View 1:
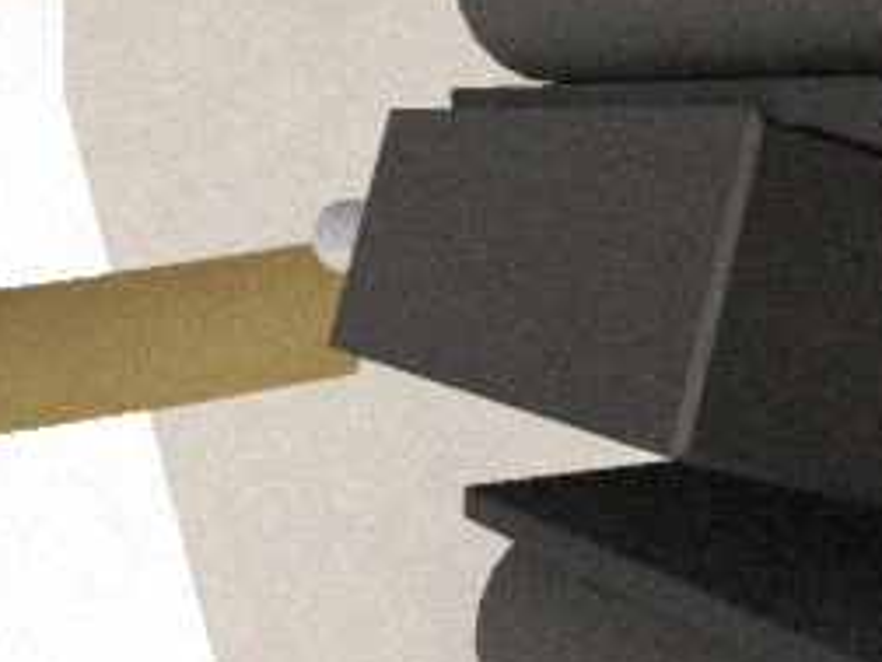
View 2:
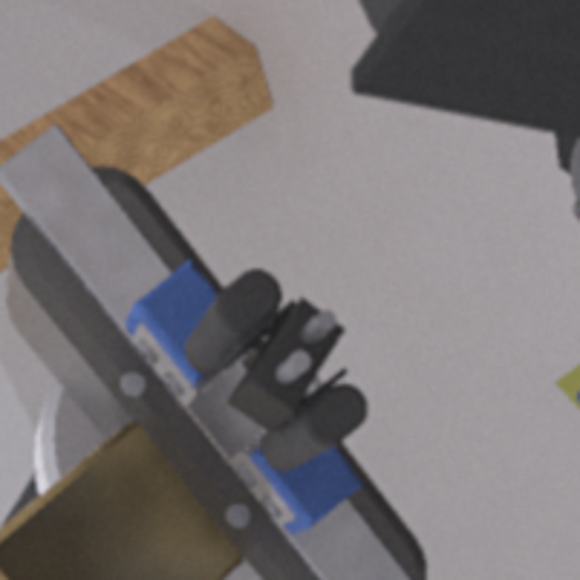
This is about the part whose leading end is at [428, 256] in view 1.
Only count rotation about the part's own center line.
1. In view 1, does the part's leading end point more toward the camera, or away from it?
Away

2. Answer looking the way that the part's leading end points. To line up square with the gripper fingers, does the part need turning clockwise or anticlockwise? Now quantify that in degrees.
Anticlockwise, 18°

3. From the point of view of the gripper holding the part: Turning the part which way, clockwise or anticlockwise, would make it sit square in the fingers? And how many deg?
Anticlockwise, 18°

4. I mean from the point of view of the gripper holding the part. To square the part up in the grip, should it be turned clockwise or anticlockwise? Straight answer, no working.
Anticlockwise

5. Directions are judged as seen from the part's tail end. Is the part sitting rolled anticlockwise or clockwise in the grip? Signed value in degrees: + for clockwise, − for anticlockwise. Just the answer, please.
18
